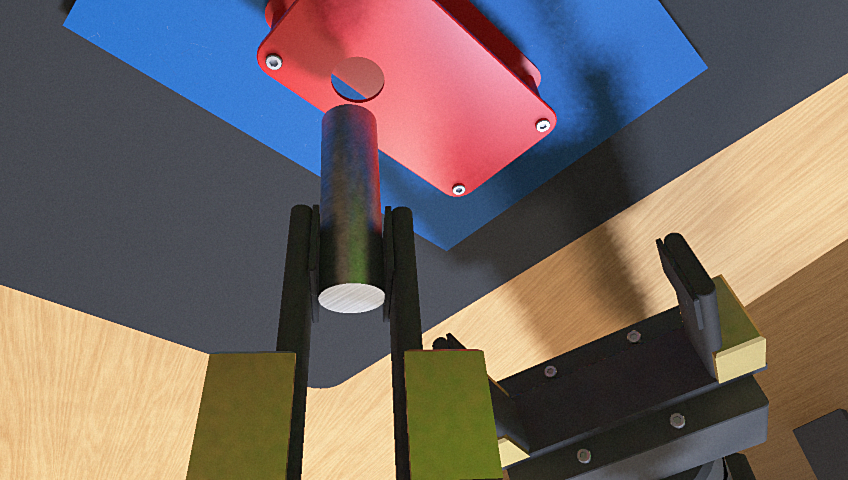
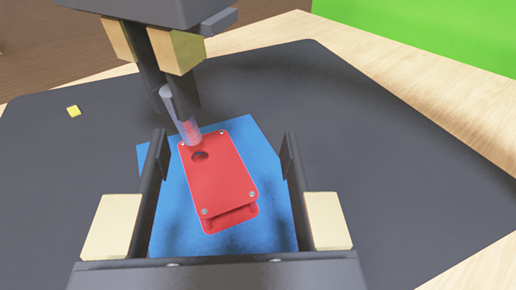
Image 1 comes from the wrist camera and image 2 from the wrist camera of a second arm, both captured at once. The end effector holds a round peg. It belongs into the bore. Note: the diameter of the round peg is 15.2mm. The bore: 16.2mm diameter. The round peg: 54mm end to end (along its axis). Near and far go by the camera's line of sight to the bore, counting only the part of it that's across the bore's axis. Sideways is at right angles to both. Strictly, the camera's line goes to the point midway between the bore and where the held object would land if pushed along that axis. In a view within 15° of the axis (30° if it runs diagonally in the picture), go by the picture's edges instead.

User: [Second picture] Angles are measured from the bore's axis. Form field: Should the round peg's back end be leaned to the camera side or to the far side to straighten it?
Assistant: The back end should be leaned 6.8° to the far side.
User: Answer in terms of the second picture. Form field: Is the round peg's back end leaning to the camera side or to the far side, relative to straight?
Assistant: The back end leans 6.8° to the camera side.
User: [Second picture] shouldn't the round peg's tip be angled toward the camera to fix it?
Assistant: yes
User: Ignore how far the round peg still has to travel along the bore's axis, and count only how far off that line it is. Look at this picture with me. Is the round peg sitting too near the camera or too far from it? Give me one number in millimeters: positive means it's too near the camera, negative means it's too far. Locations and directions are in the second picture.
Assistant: -2 mm
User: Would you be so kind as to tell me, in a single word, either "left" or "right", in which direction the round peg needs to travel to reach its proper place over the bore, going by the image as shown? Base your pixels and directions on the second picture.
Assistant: right
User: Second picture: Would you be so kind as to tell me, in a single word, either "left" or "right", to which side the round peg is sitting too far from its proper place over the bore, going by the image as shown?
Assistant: left
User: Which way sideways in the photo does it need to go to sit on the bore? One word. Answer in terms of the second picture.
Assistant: right
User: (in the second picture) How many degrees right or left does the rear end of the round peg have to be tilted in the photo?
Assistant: 6.3° right.
